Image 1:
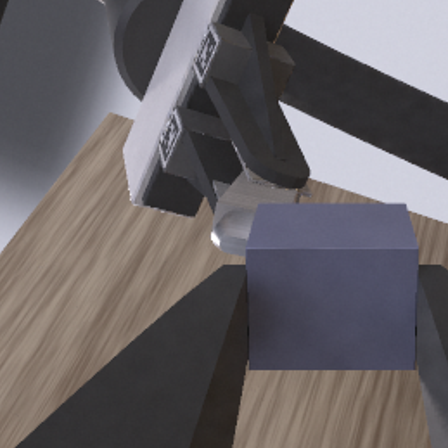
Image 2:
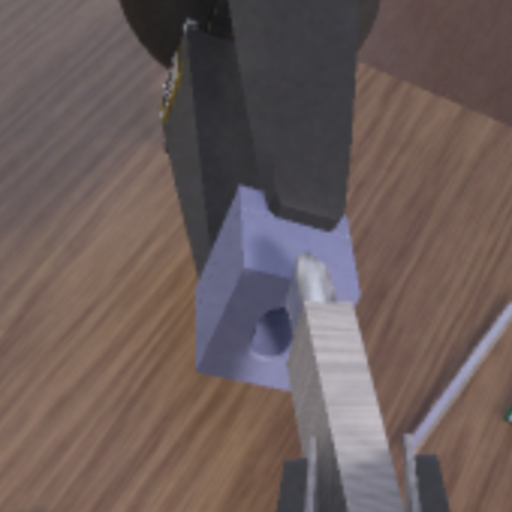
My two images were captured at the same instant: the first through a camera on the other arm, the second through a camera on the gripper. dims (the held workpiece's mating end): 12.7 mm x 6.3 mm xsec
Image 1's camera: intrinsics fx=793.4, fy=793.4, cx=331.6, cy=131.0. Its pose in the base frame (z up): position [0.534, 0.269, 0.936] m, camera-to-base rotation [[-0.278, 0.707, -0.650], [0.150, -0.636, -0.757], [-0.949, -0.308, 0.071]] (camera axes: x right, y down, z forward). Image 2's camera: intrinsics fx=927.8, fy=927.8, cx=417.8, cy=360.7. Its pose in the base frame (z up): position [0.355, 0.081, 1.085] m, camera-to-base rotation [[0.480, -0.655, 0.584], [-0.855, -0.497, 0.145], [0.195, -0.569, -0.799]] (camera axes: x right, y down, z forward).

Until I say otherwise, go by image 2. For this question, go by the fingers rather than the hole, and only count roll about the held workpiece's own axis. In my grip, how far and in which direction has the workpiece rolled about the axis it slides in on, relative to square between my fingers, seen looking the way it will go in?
15° clockwise

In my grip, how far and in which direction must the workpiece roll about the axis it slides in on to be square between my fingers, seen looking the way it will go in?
15° counterclockwise

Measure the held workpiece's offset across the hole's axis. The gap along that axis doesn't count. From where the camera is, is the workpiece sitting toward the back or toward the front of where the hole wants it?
front

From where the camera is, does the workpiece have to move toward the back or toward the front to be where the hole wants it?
back

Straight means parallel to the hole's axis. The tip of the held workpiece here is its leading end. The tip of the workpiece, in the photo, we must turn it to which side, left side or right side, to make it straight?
right

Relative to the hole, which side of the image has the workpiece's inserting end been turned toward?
Left

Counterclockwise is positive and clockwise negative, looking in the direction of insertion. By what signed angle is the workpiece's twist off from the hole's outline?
+11°

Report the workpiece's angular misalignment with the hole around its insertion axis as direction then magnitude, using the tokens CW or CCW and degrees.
CCW 11

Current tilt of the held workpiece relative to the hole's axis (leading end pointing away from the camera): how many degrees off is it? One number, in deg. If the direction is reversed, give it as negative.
-4
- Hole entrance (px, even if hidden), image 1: (332, 257)
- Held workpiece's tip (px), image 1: (237, 246)
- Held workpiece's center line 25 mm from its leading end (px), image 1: (254, 217)
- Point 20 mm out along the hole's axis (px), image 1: (332, 223)
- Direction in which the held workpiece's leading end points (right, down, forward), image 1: [-0.03, 0.13, -0.99]
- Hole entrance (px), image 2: (275, 335)
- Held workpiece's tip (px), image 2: (303, 266)
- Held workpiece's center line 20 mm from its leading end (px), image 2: (322, 353)
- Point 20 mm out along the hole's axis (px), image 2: (282, 416)
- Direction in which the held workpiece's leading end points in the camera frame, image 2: [-0.23, -0.77, 0.59]
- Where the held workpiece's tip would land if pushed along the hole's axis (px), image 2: (303, 262)
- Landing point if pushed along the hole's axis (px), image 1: (236, 248)

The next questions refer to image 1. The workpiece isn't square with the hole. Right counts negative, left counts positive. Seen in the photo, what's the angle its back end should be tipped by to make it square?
3°

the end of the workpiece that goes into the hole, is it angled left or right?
left

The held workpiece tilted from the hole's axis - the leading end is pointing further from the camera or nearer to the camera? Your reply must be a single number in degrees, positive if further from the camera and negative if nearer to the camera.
-5
